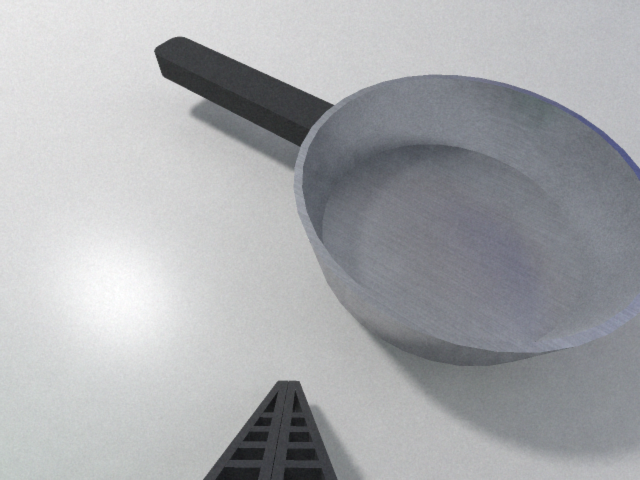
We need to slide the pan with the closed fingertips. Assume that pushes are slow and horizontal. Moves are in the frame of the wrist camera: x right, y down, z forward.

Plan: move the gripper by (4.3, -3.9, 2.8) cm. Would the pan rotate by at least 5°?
No.
